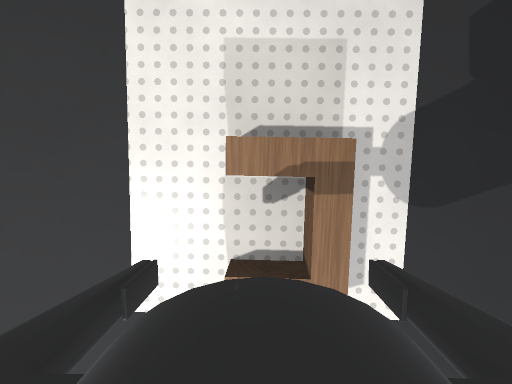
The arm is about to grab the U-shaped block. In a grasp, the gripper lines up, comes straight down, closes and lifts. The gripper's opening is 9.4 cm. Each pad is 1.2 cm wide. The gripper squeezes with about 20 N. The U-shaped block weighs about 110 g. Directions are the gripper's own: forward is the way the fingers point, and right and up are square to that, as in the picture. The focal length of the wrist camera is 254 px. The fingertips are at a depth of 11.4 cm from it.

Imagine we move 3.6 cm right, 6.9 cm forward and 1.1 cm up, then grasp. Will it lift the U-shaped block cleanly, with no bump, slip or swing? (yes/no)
yes

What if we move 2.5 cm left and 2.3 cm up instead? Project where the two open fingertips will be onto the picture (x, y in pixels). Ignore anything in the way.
[100, 222] and [312, 221]

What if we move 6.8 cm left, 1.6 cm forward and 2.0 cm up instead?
[37, 221] and [219, 221]

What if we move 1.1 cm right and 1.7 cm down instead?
[183, 308] and [390, 309]

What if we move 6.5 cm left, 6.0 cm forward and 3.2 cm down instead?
[103, 280] and [236, 280]
